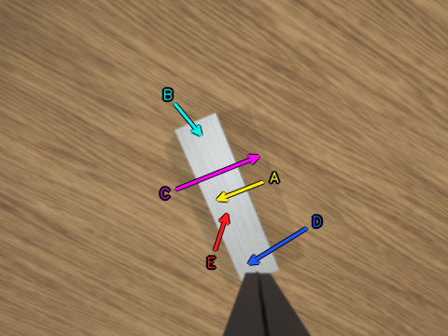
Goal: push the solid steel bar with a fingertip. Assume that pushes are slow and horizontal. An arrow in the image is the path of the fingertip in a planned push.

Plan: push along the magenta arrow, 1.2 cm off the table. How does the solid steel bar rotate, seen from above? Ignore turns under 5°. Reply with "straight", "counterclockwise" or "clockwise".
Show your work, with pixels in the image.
The push goes from (176, 189) to (257, 156).
In the image, it goes mostly right.
The center of mass is at (230, 201).
The push's line passes above the center of mass.
Pushing right, above the center of mass, turns it clockwise.
Answer: clockwise
